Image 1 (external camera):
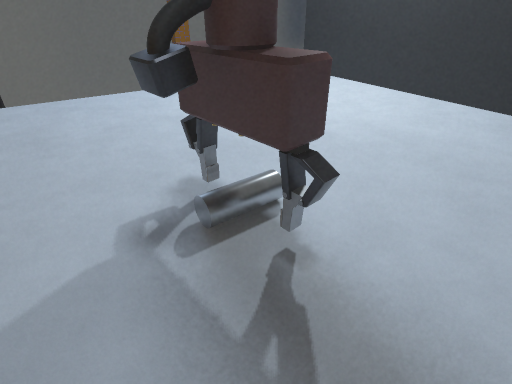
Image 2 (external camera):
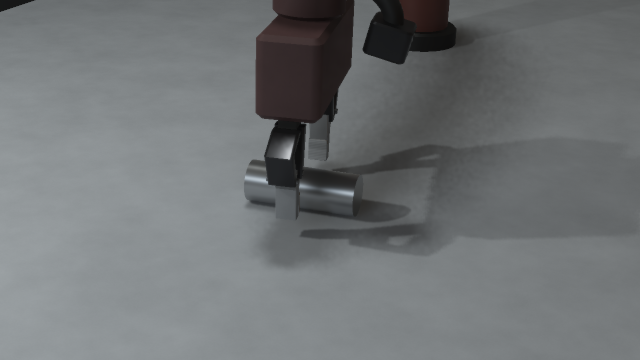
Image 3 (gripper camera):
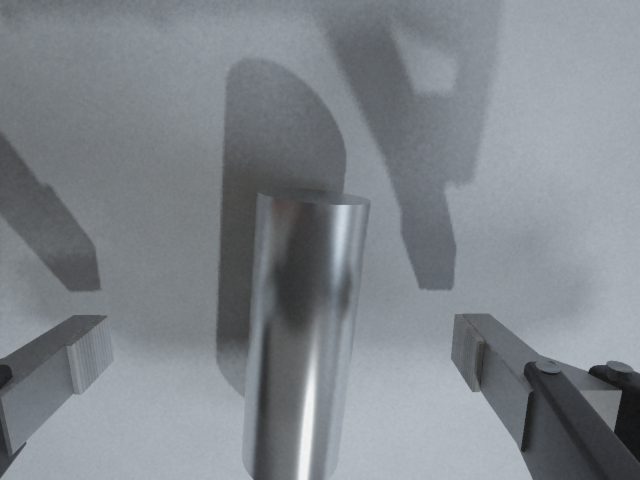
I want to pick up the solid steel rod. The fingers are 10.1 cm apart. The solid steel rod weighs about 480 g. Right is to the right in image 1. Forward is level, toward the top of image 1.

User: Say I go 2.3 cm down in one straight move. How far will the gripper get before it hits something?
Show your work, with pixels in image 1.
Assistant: Path of the gripper's tip: [246, 199] to [246, 219]
Height above the table: 1.5 cm to -0.8 cm
After 1.6 cm, a finger hits the table at [209, 194].
Answer: About 1.6 cm
